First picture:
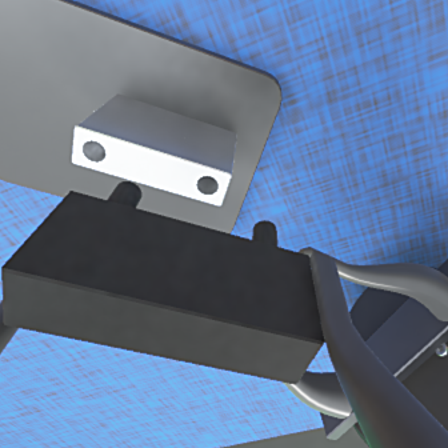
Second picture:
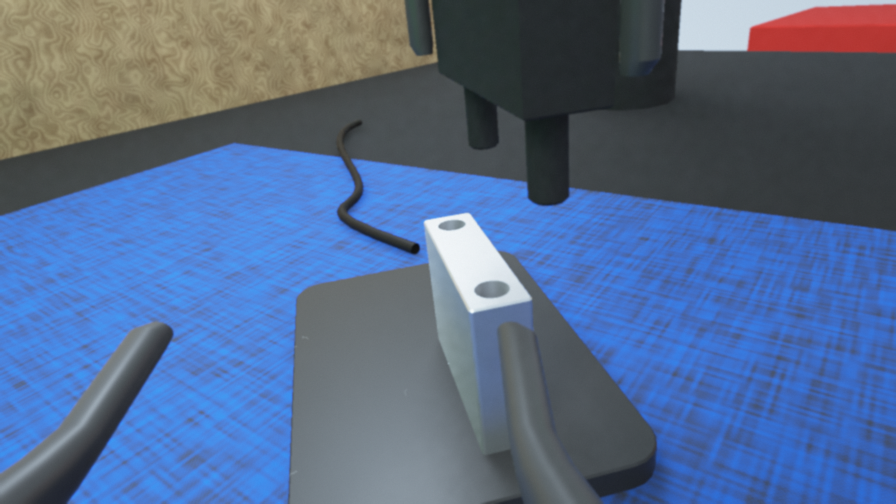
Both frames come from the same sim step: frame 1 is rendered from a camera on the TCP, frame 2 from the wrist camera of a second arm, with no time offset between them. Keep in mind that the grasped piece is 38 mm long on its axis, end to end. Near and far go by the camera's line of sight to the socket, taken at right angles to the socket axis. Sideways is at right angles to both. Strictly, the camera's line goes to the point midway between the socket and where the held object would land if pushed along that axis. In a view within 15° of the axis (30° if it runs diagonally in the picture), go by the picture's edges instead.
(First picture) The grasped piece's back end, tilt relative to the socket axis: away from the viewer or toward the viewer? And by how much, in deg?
0.0 degrees
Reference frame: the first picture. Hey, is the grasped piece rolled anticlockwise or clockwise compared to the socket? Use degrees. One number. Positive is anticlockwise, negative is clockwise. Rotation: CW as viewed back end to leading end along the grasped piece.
0.5
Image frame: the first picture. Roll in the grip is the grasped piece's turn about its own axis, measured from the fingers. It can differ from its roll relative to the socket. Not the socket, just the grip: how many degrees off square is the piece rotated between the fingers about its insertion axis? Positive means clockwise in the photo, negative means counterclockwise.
18.8°
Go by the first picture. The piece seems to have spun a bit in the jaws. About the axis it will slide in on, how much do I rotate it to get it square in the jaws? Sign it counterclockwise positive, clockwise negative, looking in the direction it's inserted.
18.8°
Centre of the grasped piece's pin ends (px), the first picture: (199, 210)
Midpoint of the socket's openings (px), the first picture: (152, 169)
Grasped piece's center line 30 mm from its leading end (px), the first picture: (176, 298)
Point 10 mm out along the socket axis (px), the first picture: (143, 184)
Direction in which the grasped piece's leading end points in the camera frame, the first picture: [0.00, -0.53, 0.85]
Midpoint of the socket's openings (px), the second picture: (469, 253)
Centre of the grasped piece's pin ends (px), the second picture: (511, 169)
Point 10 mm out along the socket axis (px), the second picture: (465, 212)
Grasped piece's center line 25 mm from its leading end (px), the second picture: (503, 22)
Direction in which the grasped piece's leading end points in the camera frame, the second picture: [0.10, 0.90, 0.43]
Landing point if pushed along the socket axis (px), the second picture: (517, 282)
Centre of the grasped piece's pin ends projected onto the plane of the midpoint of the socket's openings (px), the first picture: (209, 170)
